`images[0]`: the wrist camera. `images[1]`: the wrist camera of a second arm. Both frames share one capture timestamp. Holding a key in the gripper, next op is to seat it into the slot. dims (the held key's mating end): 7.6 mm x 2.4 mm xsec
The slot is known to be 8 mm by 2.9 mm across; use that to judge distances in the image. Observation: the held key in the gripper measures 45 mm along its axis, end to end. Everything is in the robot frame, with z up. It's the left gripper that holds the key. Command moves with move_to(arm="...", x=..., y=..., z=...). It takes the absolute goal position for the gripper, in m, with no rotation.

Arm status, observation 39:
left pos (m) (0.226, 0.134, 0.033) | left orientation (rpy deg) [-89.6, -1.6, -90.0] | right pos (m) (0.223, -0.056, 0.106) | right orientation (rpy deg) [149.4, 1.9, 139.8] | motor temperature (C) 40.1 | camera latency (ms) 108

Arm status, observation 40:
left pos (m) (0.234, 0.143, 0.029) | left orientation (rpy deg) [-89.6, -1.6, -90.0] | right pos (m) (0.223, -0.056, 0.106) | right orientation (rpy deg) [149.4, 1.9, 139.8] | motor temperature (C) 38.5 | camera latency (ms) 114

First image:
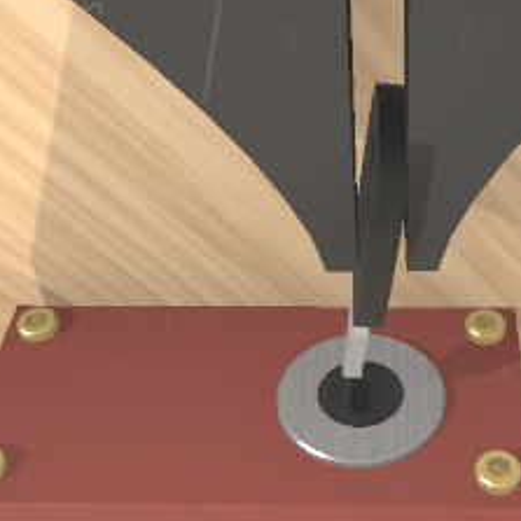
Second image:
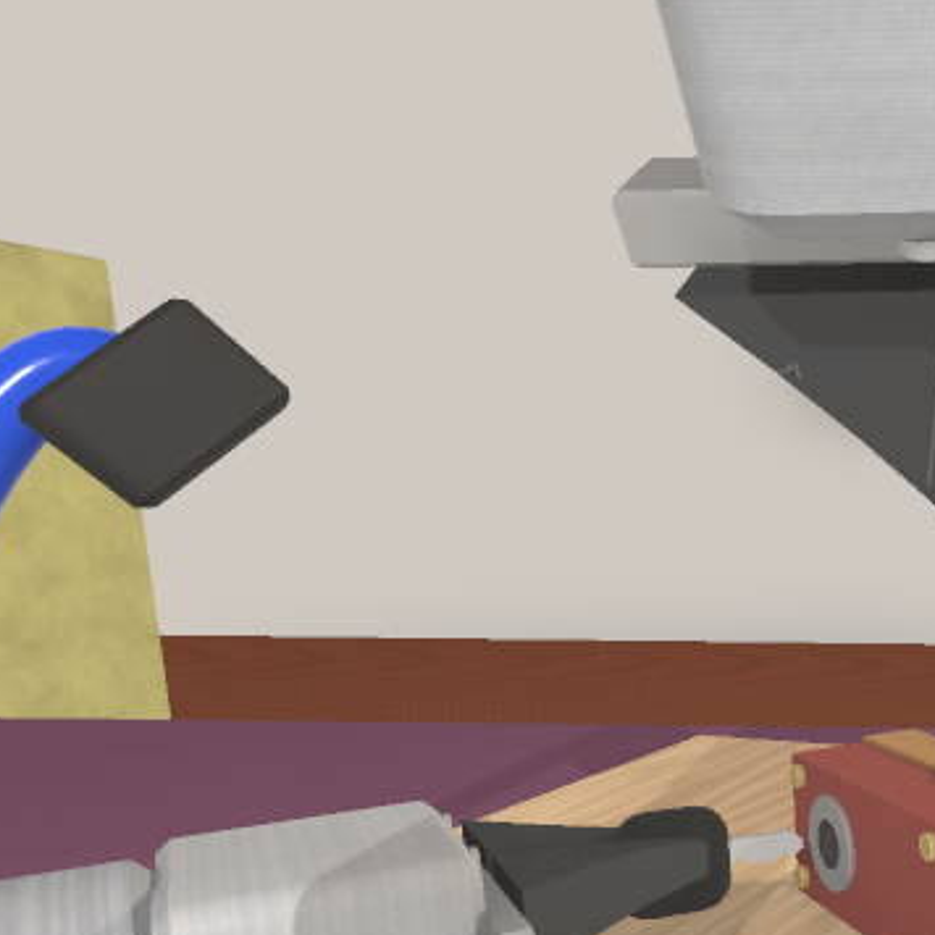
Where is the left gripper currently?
(0.234, 0.143, 0.029)
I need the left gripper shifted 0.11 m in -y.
move_to(arm="left", x=0.234, y=0.033, z=0.029)
